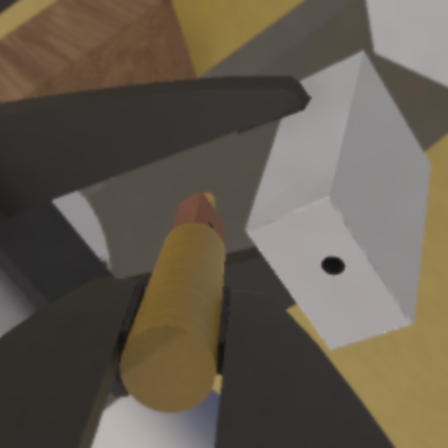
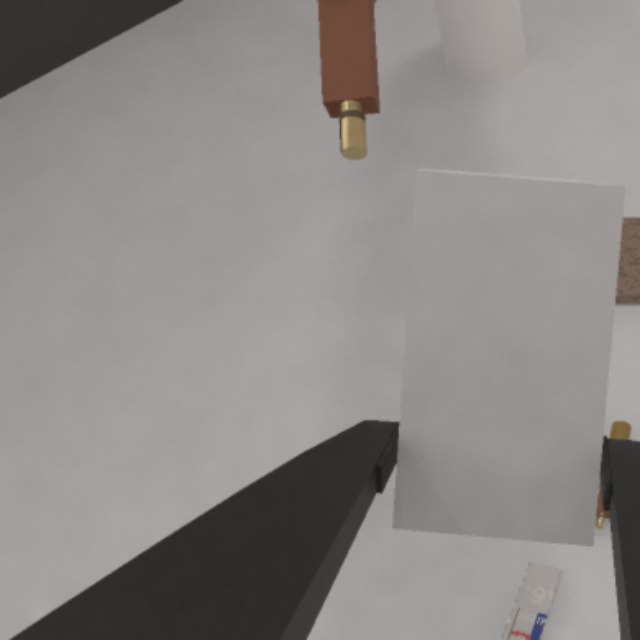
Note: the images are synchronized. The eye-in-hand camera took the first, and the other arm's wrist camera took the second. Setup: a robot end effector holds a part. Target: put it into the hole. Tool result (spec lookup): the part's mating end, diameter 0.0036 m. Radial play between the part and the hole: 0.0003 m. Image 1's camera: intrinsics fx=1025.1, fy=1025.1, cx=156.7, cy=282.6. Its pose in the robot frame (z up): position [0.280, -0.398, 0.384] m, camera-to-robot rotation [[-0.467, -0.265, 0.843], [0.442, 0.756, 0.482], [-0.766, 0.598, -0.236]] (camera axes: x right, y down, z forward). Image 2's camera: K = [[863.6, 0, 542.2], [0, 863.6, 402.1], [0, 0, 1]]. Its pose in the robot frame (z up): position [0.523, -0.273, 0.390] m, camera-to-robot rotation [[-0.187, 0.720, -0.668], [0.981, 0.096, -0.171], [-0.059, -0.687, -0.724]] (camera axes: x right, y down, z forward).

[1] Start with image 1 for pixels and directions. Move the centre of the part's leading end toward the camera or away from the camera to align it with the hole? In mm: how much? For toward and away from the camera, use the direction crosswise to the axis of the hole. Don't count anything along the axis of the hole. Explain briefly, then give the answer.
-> Image 1: tip at (204, 202), hole at (333, 265)
Image 2: tip at (354, 153), hole at (510, 185)
Let g be the gap along the axis, d the offset away from image 1's camera, and s the offset to the right in image 1
s ≈ -23.6 mm
In image 1 it looks -6.1 mm out along the axis: 0.62 g + 0.78 d + 0.08 s = -6.1
In image 2 it looks 2.3 mm out along the axis: 0.99 g + 0.12 d - 0.1 s = 2.3
Solving: g = 0.7 mm, d = -5.9 mm
Answer: 5.9 mm away
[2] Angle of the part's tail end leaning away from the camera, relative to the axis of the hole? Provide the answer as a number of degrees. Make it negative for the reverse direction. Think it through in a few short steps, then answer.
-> Tip at (204, 202)
50 mm back along its center line: (179, 319)
If it were straight, that would be at (120, 417)
The difference has a component of 93.1 px toward the camera
At about 5.46 px/mm, that's 93.1 / 5.46 = 17.1 mm
Its tail end leans asin(17.1 / 50) = 20° that way, so its tip points away from the camera
Answer: -20
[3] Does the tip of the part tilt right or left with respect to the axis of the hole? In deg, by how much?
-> 5 degrees left
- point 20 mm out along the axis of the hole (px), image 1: (316, 344)
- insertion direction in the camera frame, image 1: [0.26, -0.62, 0.74]
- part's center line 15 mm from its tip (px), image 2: (349, 57)
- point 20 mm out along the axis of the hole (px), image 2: (520, 50)
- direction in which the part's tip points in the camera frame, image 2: [0.10, 0.97, -0.22]
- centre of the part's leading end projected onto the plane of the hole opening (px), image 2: (353, 159)
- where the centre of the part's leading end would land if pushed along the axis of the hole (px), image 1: (205, 200)
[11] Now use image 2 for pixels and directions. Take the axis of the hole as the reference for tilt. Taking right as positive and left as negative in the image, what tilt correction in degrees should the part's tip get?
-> -7°
